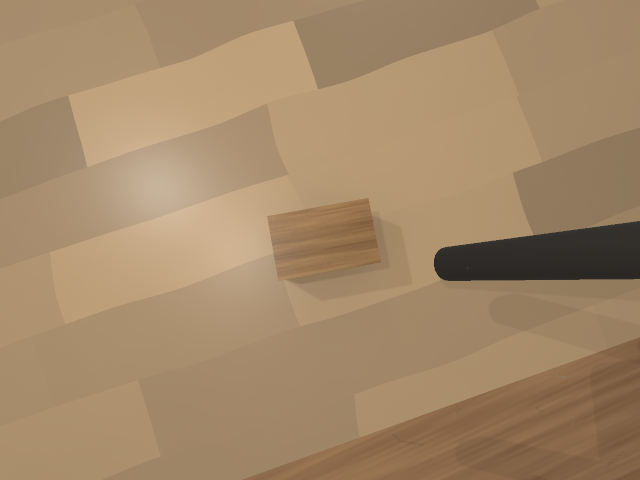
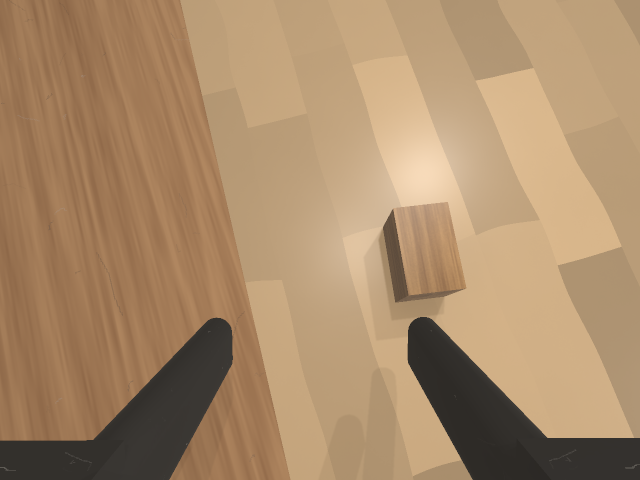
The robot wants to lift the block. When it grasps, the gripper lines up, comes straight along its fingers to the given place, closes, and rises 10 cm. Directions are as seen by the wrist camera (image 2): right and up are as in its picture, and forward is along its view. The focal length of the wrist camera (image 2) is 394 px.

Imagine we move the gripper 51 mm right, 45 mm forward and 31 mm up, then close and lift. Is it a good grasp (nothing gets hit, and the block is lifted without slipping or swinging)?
Yes.

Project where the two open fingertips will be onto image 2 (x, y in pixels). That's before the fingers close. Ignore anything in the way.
(358, 257) and (491, 256)

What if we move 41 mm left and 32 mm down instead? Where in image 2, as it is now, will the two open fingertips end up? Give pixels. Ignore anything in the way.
(122, 429) and (296, 428)

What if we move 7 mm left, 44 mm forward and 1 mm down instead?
(237, 322) and (371, 322)
